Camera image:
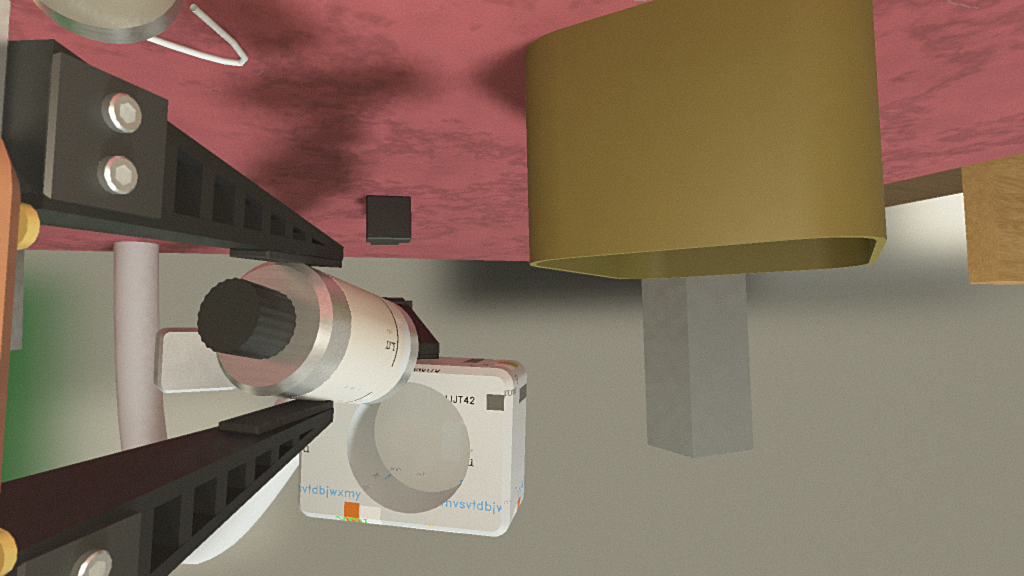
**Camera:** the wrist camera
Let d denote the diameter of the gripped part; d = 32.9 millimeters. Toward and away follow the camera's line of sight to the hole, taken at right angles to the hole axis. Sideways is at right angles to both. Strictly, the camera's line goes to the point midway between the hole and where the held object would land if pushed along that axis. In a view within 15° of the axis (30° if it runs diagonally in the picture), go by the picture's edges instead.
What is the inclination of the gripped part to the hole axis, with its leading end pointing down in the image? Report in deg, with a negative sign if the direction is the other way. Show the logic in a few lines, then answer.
Leading end at [373, 351]
50 mm back along its center line: [265, 324]
If it were straight, that would be at [280, 369]
The difference has a component of 48.7 px up in the image
At about 4.29 px/mm, that's 48.7 / 4.29 = 11.4 mm
Its rear end leans asin(11.4 / 50) = 13° that way, so its leading end points down in the image
Answer: +13
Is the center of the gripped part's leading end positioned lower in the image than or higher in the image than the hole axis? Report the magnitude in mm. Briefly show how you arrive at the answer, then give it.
Leading end at [373, 351], hole at [407, 447]
Gap along the axis ≈ 8.2 mm
Pushed straight in, it lands at [384, 349]
Its miss has a component of 99.5 px up in the image
Scale that way ≈ 3.08 px/mm
Offset = 99.5 / 3.08 = 32.3 mm
Answer: higher, 32.3 mm
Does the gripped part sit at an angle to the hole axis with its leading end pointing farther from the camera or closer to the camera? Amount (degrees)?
0 degrees
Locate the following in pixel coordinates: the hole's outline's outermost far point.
[351, 469]
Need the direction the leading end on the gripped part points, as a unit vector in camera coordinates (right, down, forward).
[0.28, 0.23, 0.93]
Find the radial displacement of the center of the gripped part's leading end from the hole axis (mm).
32.6 mm
